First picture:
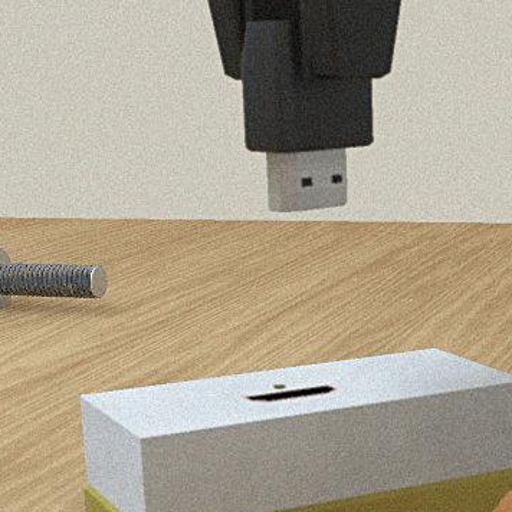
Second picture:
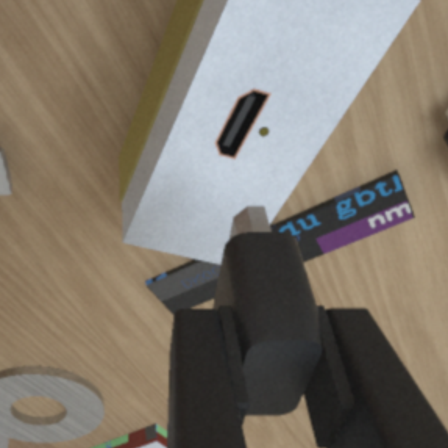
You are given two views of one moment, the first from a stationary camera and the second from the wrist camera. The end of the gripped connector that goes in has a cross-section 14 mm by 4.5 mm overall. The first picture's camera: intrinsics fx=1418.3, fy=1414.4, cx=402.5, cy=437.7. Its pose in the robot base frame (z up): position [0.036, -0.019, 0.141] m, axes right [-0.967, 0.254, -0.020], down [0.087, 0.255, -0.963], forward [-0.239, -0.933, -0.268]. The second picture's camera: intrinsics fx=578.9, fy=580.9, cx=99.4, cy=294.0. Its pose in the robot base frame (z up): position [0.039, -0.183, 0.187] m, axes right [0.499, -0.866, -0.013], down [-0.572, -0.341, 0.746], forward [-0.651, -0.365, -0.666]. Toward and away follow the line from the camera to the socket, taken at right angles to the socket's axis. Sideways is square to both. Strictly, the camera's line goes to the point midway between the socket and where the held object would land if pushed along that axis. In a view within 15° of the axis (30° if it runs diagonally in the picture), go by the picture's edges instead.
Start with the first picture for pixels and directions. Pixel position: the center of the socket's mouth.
(293, 394)
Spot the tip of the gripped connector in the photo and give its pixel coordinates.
(312, 207)
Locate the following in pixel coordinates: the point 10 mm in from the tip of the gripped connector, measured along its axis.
(310, 141)
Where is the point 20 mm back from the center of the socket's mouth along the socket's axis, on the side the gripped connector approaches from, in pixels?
(287, 269)
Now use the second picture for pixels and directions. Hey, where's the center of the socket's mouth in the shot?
(239, 124)
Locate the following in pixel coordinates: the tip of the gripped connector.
(242, 238)
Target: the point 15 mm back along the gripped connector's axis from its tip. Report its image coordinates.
(257, 308)
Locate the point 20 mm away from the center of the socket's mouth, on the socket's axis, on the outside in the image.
(256, 188)
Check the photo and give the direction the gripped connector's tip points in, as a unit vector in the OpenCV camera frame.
[0.01, -0.75, 0.67]
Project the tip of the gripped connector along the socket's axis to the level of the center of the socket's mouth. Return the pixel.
(219, 136)
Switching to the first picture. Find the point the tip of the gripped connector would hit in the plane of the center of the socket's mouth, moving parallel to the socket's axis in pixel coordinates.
(319, 394)
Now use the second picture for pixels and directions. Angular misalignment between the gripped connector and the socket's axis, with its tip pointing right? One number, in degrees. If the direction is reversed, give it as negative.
0.0
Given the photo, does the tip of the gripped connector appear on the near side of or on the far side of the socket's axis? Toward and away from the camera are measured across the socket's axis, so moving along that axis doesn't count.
far side
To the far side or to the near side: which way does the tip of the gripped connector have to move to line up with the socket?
near side
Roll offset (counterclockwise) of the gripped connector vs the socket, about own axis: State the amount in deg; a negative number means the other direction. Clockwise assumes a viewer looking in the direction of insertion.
17.5
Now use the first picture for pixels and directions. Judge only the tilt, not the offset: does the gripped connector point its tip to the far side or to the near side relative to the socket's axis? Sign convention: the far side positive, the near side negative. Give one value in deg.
0.0
